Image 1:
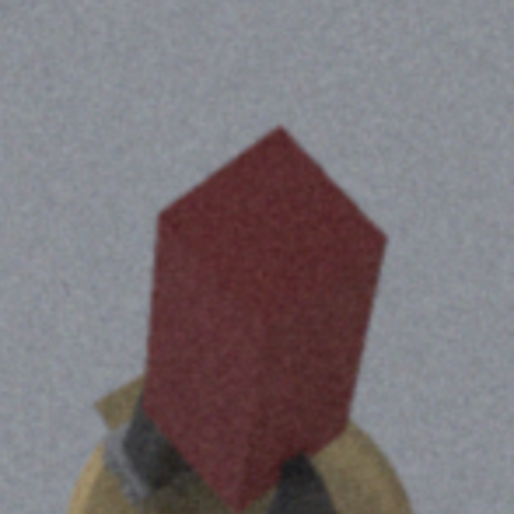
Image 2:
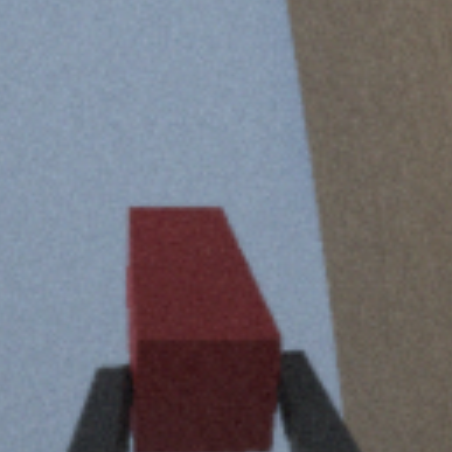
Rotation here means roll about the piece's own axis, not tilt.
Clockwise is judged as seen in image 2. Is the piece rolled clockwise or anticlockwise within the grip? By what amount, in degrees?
7 degrees clockwise
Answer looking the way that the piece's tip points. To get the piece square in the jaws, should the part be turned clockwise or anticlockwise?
Anticlockwise
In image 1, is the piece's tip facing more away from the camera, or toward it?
Toward
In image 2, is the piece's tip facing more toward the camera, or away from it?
Away
